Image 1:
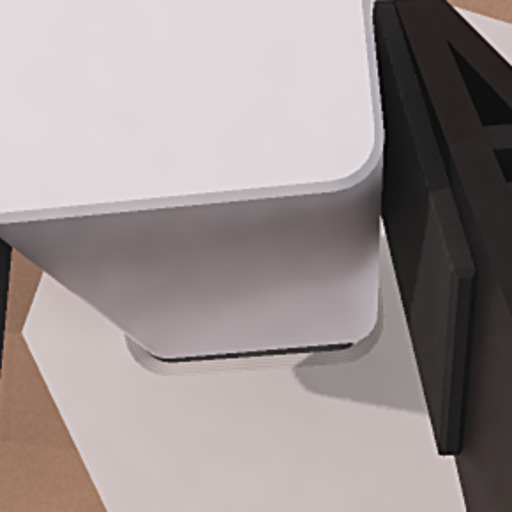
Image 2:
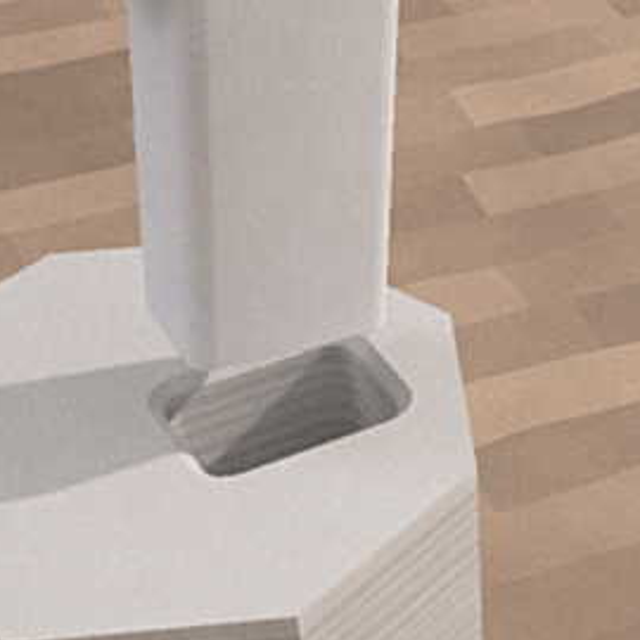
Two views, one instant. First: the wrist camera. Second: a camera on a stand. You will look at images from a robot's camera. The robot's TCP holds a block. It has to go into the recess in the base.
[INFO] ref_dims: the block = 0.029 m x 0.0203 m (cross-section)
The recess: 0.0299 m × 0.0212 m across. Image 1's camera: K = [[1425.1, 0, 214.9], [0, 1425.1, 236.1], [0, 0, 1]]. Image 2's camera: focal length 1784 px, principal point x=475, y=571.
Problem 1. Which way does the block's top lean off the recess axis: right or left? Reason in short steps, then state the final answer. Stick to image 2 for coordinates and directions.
Lower end at x=265, y=315
30 mm back along its center line: x=263, y=113
If it were straight, that would be at x=240, y=118
The difference has a component of 23.4 px right
At about 8.0 px/mm, that's 23.4 / 8.0 = 2.9 mm
Its top leans asin(2.9 / 30) = 6° that way, so its lower end points left
So: right

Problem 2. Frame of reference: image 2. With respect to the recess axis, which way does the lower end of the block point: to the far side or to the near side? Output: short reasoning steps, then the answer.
Lower end at x=265, y=315
30 mm back along its center line: x=263, y=113
If it were straight, that would be at x=240, y=118
The difference has a component of 4.0 px to the far side
At about 3.97 px/mm, that's 4.0 / 3.97 = 1.0 mm
Its top leans asin(1.0 / 30) = 2° that way, so its lower end points to the near side
So: near side

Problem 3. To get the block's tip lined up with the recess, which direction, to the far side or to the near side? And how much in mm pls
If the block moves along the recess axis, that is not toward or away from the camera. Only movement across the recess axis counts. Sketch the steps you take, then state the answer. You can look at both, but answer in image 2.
Lower end at x=265, y=315, recess at x=279, y=398
Gap along the axis ≈ 13.1 mm
Pushed straight in, it lands at x=275, y=391
Its miss has a component of 6.6 px to the far side
Scale that way ≈ 4.32 px/mm
Offset = 6.6 / 4.32 = 1.5 mm
So: near side, 1.5 mm

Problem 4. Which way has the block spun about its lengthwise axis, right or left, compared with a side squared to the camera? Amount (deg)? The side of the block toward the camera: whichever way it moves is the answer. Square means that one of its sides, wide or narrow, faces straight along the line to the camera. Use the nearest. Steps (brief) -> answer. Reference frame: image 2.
Across its lower end, its midline runs from x=169, y=337 to x=357, y=294
Square to the camera, that would run from x=162, y=315 to x=367, y=316
So it's rolled about 24° right
So: right, 24°

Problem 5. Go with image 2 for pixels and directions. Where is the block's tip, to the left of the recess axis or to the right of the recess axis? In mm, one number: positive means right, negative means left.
-0.5

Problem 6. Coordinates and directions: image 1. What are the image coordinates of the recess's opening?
x=250, y=274

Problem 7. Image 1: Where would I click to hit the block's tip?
x=253, y=268

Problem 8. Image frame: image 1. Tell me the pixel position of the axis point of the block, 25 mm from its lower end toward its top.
x=234, y=227

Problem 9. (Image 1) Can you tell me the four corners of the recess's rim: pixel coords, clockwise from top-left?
x=131, y=204, x=355, y=188, x=371, y=346, x=141, y=363

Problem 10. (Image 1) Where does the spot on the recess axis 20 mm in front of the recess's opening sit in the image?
x=253, y=244

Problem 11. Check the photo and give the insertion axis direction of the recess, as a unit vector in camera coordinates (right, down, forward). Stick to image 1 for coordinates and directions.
[0.00, 0.20, 0.98]

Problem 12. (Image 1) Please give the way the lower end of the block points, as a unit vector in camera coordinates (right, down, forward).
[0.11, 0.20, 0.98]

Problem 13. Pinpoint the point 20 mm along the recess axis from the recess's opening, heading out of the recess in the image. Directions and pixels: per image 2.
x=264, y=279

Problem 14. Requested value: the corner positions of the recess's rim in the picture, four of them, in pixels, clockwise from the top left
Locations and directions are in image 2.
x=153, y=391, x=342, y=328, x=407, y=404, x=210, y=474

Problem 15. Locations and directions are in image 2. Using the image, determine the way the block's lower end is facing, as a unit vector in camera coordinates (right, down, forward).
[-0.07, 0.76, 0.65]

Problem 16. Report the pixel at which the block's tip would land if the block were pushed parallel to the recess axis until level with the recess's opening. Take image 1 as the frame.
x=250, y=286
